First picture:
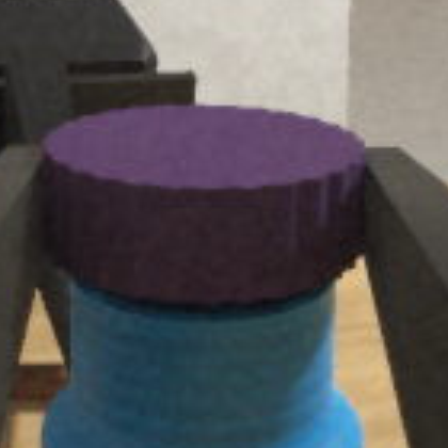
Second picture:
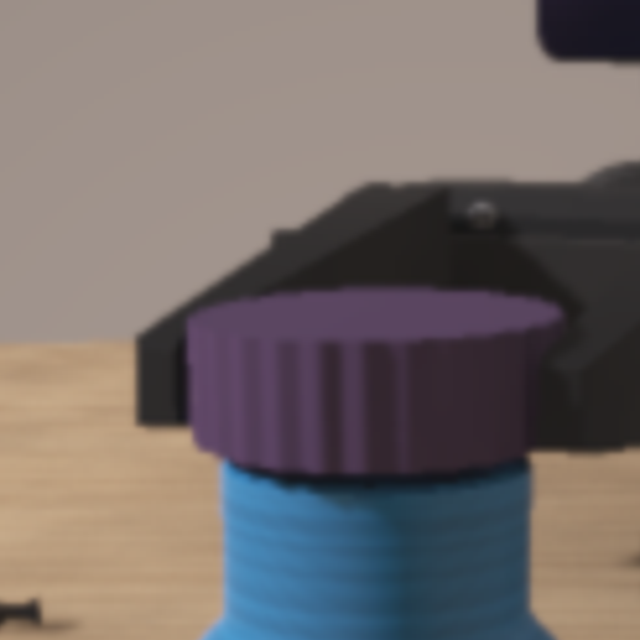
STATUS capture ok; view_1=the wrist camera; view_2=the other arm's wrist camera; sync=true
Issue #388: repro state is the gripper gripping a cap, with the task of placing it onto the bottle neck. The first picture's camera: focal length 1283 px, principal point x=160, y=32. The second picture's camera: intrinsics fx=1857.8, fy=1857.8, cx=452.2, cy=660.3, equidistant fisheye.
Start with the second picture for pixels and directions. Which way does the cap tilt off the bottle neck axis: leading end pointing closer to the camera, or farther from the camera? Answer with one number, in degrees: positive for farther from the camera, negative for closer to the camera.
1
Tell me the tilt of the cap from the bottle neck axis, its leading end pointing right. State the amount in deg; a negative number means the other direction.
1
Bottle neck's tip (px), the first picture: x=202, y=260
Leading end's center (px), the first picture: x=202, y=242
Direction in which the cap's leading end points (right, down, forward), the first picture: [-0.01, 0.98, 0.18]
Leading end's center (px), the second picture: x=377, y=432
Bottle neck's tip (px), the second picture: x=376, y=456
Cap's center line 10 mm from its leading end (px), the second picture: x=376, y=348
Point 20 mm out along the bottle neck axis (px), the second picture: x=376, y=285
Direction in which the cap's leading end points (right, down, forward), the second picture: [0.01, 0.95, 0.32]
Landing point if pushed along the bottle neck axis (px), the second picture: x=377, y=455
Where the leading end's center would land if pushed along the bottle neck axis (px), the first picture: x=202, y=261
